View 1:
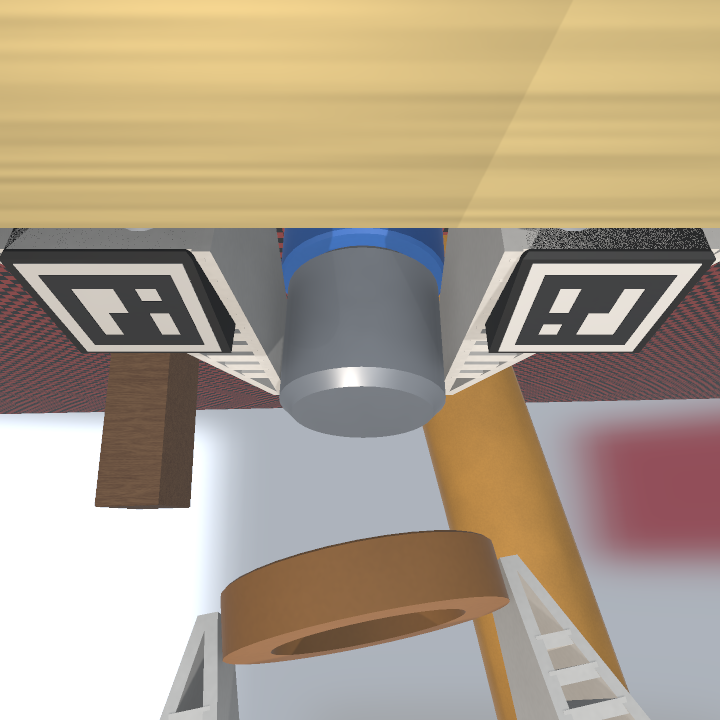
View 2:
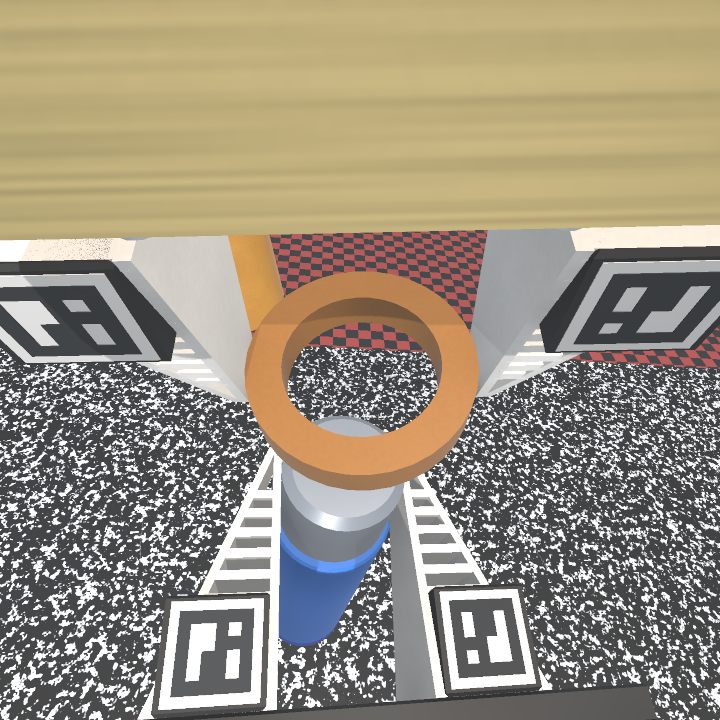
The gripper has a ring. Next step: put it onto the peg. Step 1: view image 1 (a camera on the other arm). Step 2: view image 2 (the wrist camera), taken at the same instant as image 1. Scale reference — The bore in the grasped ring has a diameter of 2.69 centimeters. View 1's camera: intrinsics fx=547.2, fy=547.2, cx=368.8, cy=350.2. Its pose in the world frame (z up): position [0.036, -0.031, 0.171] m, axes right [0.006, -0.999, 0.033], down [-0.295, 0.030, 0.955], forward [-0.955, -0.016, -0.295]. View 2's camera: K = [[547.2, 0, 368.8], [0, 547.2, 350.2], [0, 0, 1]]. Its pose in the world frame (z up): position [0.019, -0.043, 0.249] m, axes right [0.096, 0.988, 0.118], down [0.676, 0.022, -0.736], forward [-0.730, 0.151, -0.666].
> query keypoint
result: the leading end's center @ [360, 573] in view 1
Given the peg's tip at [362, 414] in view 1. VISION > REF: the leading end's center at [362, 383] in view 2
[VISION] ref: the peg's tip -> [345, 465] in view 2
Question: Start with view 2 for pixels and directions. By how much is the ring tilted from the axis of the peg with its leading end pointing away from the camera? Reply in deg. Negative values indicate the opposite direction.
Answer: 8
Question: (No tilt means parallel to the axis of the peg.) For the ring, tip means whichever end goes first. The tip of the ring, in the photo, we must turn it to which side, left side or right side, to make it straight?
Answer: left
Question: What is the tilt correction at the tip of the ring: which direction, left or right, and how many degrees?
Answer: Left, 8°
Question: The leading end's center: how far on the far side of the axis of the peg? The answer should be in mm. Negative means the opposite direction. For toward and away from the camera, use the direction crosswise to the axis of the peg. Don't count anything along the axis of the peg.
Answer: 5
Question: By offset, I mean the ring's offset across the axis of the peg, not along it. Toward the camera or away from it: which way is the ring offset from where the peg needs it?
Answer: Away
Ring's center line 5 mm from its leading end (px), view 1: [366, 610]
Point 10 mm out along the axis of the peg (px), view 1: [362, 479]
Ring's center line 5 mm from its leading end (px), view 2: [362, 370]
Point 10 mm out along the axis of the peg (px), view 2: [352, 442]
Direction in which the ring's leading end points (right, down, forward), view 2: [0.01, 0.52, 0.85]
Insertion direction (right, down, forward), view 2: [-0.17, 0.60, 0.78]
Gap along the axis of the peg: 22 mm
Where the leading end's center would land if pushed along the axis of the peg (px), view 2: [345, 442]
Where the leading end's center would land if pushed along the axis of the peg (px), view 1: [361, 426]
